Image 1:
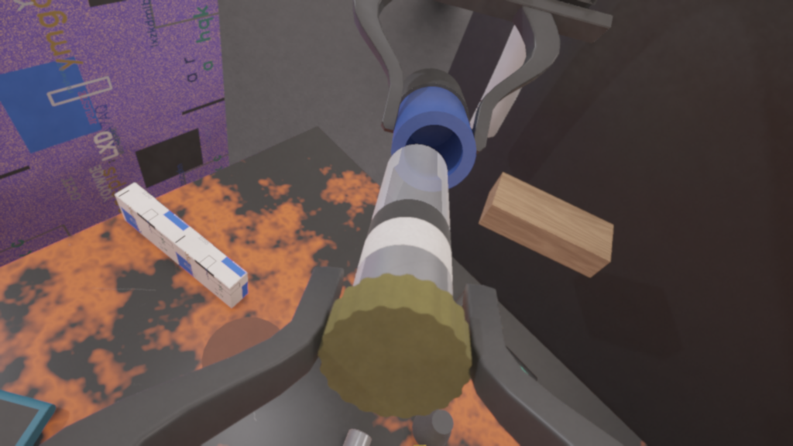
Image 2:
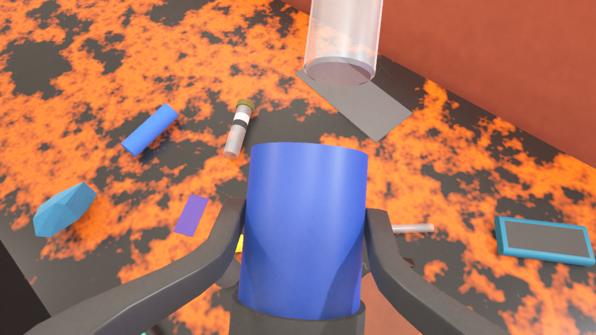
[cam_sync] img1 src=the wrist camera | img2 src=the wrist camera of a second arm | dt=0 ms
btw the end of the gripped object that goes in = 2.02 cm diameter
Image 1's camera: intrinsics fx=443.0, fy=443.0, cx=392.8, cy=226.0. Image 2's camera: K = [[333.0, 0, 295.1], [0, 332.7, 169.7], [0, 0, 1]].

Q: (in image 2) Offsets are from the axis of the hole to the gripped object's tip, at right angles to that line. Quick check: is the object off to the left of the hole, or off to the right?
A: It's off to the right.
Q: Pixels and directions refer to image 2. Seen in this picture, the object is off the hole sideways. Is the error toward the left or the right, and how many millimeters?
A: Toward the right, 6.5 mm
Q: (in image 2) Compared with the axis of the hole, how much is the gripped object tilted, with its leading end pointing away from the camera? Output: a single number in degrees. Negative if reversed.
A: 0.6
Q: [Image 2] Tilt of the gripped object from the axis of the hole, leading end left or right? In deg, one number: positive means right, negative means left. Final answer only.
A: -2.8
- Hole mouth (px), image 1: (433, 153)
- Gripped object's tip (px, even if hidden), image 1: (416, 172)
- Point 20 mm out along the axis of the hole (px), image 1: (435, 174)
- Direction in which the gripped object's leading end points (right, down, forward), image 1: [0.09, -0.48, 0.87]
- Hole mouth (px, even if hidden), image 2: (309, 153)
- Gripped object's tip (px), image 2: (338, 75)
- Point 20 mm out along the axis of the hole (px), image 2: (314, 83)
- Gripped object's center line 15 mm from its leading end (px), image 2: (344, 24)
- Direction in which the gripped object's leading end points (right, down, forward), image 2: [-0.12, 0.99, -0.08]
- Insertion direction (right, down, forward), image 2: [-0.08, 0.99, -0.09]
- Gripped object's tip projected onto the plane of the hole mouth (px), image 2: (332, 155)
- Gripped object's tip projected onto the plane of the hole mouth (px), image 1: (416, 149)
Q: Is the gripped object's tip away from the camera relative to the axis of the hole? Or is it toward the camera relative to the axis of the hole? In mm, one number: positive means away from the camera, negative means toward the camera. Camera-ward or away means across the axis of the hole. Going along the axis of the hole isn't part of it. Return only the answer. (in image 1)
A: -2.1
